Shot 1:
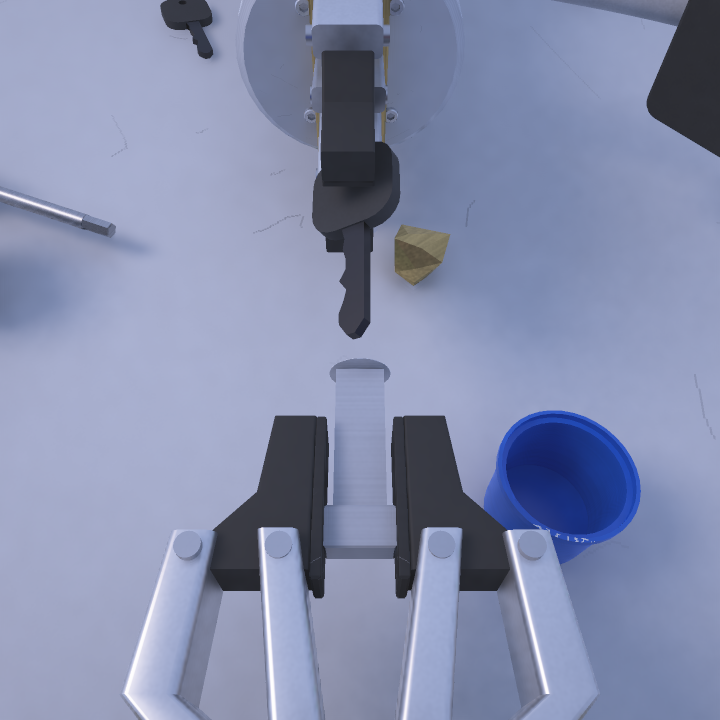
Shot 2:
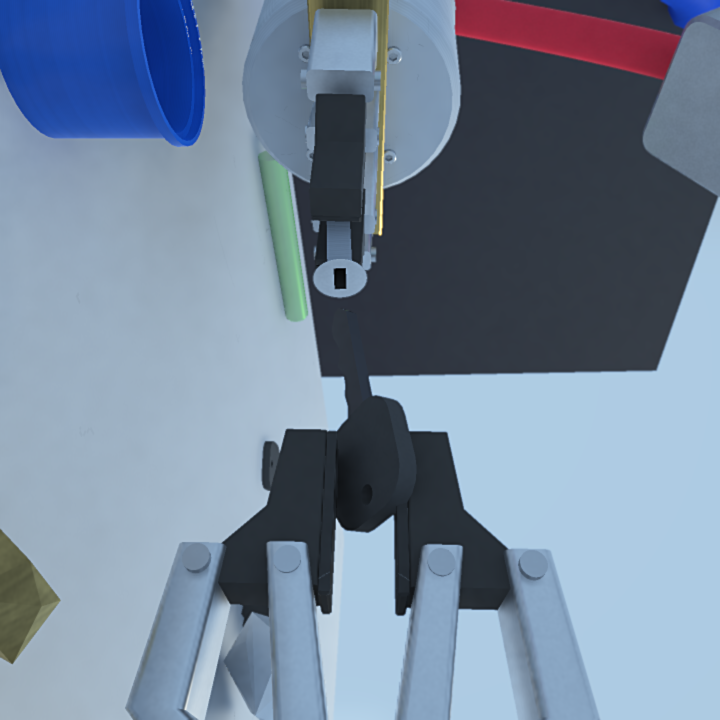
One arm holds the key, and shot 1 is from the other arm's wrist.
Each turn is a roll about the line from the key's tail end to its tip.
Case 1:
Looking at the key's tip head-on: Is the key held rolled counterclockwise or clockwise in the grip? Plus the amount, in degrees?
counterclockwise, 31°

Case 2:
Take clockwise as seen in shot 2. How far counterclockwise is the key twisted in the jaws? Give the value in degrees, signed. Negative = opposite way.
-31
